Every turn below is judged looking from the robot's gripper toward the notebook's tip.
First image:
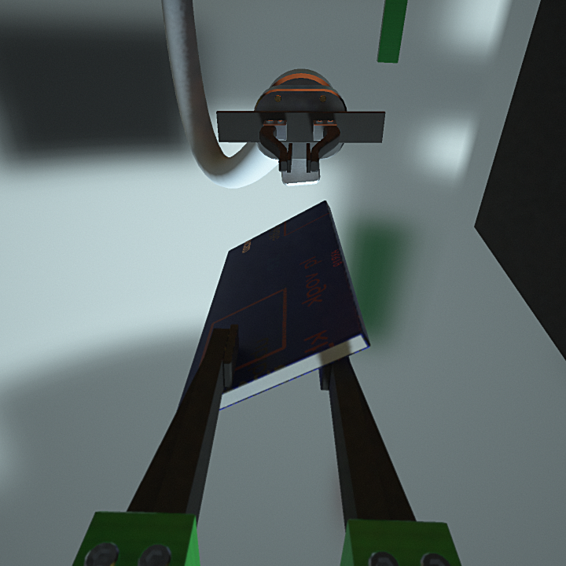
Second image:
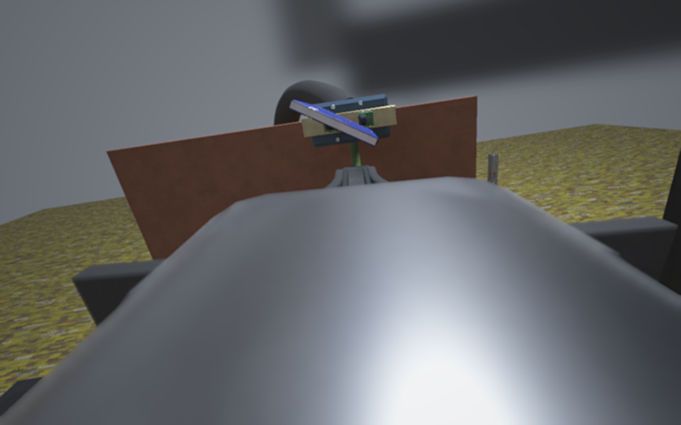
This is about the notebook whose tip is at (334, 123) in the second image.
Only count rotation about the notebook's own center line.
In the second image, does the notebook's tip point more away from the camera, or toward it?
toward

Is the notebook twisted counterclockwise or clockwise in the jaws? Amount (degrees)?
counterclockwise, 31°
